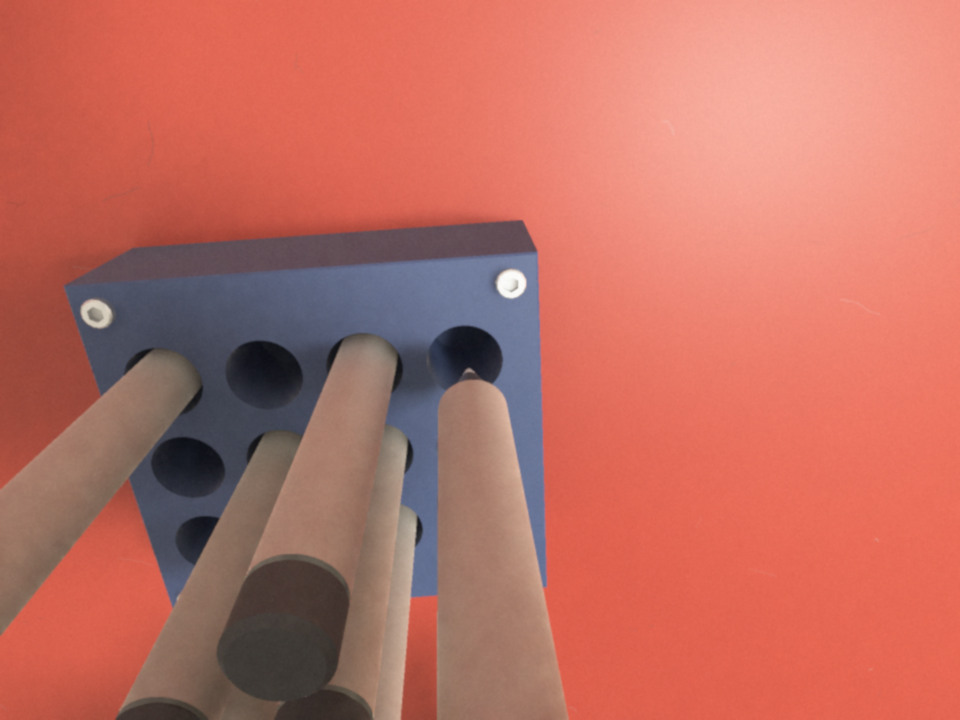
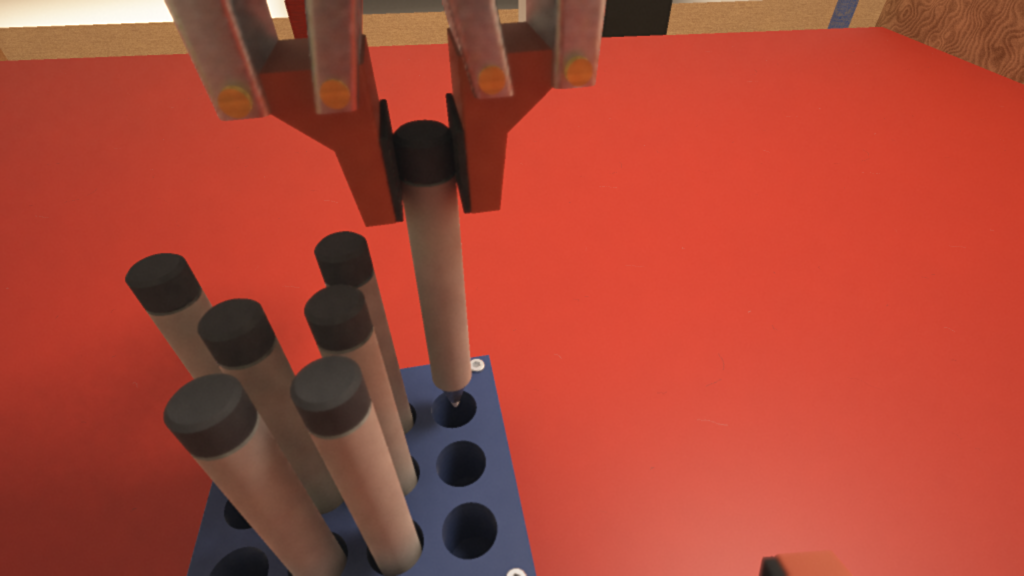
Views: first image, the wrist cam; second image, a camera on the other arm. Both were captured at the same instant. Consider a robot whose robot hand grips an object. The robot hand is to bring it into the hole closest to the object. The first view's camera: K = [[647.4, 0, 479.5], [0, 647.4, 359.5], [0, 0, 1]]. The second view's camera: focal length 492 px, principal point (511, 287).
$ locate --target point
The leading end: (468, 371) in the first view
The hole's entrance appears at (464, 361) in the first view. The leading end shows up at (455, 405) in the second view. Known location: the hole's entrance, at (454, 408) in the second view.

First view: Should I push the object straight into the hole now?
Yes. It's lined up and straight, so slide it straight in.
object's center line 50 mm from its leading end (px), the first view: (484, 538)
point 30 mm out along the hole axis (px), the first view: (468, 436)
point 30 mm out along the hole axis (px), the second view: (444, 349)
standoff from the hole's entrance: 2.8 mm
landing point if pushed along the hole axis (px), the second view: (456, 410)
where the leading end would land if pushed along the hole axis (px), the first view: (468, 365)
